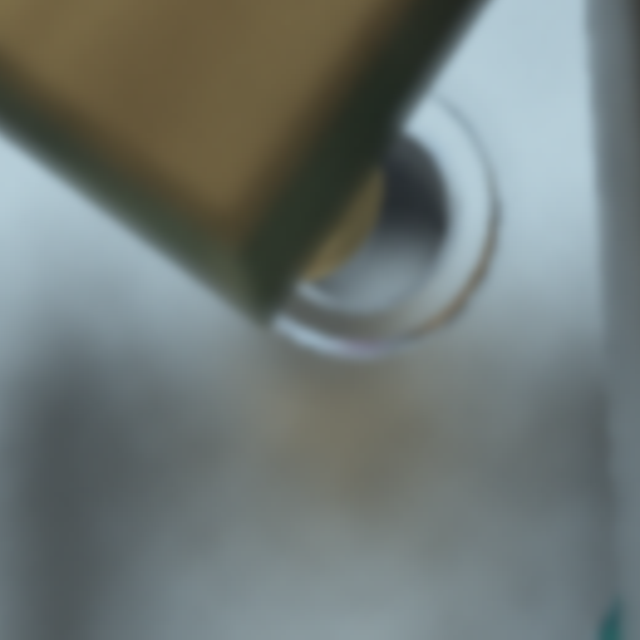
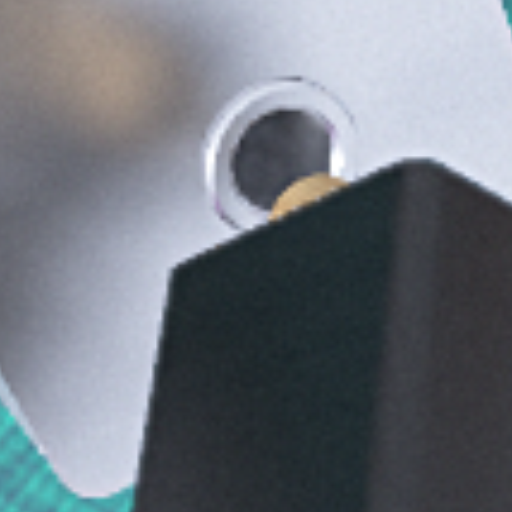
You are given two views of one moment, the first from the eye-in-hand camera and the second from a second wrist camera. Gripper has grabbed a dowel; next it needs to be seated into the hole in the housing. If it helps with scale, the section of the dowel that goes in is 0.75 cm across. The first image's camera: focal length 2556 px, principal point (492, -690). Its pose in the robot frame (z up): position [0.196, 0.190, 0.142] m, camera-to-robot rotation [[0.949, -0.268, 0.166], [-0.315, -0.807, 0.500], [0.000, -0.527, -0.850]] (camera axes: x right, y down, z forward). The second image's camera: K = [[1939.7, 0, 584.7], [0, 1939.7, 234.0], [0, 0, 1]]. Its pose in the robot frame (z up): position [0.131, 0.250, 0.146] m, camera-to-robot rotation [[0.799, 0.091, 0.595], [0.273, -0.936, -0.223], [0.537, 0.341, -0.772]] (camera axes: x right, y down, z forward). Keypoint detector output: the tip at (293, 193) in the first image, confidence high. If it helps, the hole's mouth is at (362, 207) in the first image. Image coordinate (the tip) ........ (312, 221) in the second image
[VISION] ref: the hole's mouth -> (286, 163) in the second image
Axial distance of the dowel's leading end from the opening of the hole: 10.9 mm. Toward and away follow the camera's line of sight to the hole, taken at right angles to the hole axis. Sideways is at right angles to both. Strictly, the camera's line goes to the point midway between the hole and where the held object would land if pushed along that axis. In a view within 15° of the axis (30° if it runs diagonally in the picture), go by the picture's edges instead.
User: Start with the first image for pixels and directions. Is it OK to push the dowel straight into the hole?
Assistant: No. Move the dowel 2.4 mm to the right and 1.9 mm toward the top of the picture. Then slide it straight in.
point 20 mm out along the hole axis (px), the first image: (340, 90)
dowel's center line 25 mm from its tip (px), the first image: (243, 19)
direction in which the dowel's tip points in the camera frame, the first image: [0.00, 0.53, 0.85]
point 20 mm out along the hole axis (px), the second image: (412, 257)
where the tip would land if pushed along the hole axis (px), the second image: (248, 172)
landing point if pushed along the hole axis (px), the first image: (308, 249)

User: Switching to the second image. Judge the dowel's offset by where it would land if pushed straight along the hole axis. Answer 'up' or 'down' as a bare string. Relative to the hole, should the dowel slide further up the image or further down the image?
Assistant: up

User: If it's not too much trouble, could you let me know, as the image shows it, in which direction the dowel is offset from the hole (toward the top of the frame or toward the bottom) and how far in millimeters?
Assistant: Toward the bottom of the frame, 2.2 mm
